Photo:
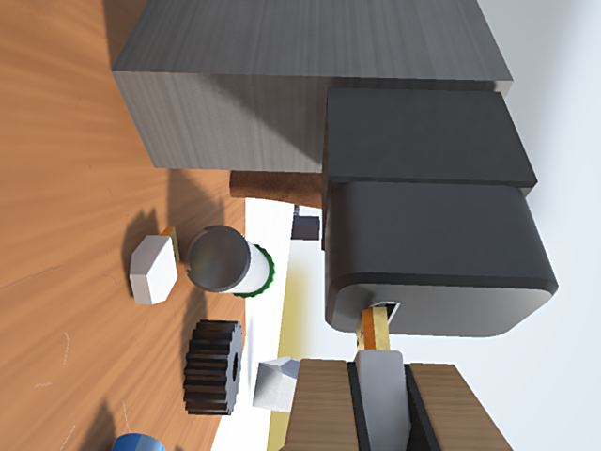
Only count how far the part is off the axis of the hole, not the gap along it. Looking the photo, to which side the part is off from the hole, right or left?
Left

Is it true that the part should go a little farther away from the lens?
Yes

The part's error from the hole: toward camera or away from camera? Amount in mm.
Toward camera, 2.7 mm.
